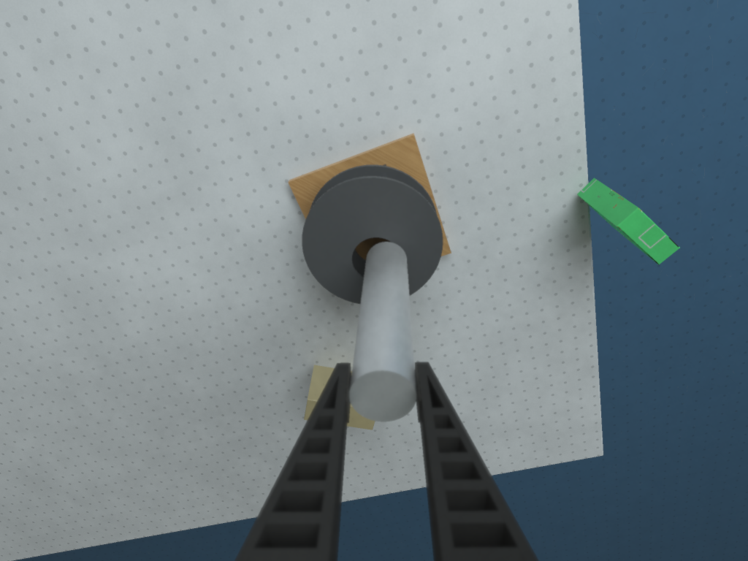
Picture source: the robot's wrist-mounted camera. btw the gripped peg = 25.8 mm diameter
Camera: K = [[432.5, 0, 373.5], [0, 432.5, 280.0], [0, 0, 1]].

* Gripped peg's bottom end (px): (386, 260)
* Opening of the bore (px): (376, 259)
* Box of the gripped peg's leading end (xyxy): [366, 241, 406, 278]
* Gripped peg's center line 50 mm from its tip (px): (385, 300)
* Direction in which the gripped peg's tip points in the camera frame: [0.04, -0.46, 0.89]
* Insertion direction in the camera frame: [0.01, -0.50, 0.87]
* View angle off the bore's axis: 27°
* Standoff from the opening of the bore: 1.7 mm
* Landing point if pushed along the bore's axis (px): (386, 259)
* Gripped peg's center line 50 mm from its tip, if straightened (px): (388, 303)
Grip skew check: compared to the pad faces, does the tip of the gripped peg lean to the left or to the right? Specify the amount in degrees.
Right, 2°
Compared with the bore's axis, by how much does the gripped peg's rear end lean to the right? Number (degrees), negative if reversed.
-2
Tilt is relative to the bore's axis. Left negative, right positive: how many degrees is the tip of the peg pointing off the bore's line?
2°
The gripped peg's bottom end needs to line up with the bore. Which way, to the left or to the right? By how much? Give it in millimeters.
Left, 6.5 mm
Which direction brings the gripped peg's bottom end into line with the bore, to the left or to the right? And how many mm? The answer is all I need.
Left, 6.5 mm
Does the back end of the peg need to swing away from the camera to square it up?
Yes
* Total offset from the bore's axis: 6.5 mm
